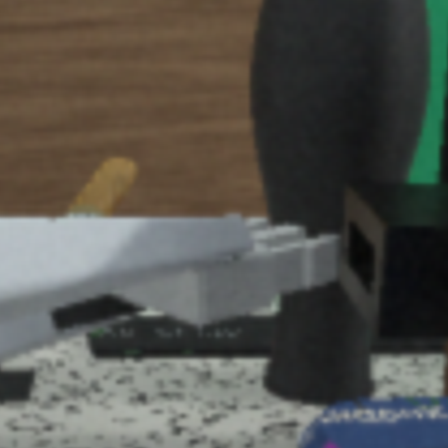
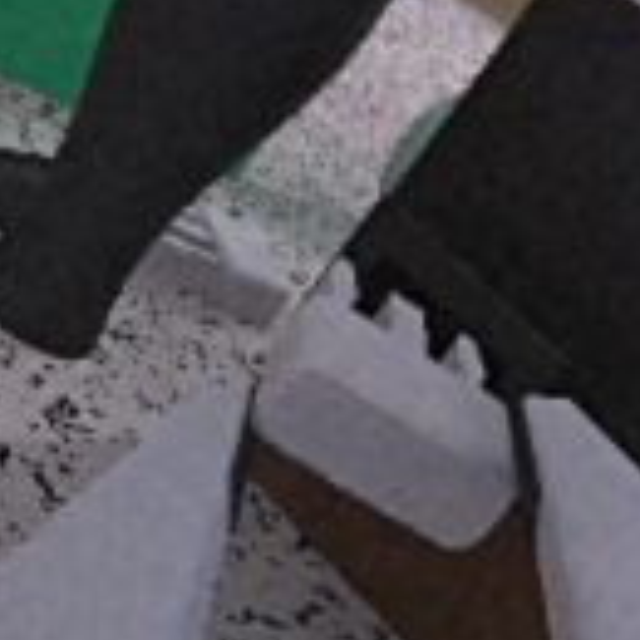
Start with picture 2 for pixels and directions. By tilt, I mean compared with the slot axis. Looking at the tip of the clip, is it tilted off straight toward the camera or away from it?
Away
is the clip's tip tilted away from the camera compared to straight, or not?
yes
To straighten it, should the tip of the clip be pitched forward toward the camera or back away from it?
The tip should be pitched forward toward the camera.
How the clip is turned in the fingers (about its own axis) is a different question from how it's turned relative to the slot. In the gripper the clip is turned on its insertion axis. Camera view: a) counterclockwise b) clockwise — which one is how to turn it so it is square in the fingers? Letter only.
a
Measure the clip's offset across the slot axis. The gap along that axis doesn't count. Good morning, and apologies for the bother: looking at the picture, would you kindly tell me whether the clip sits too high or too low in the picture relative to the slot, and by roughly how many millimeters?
Too high, by 1.1 mm
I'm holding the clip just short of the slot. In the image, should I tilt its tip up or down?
Down
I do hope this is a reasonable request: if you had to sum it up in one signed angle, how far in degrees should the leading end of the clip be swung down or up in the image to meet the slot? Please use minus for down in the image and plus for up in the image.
-23°
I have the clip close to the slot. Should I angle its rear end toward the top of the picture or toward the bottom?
Top
